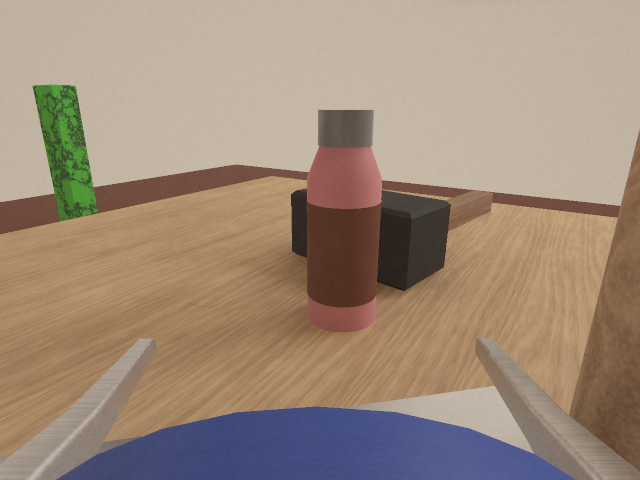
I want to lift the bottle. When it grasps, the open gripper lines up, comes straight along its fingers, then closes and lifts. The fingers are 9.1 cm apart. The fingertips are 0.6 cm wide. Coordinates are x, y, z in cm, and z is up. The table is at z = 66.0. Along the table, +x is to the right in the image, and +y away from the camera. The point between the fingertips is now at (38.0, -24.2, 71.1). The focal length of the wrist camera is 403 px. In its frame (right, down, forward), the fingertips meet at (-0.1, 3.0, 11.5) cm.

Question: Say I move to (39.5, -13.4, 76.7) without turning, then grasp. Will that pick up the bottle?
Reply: Yes.

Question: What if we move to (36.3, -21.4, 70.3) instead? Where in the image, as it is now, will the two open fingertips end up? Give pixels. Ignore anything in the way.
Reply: (142, 320) and (397, 320)
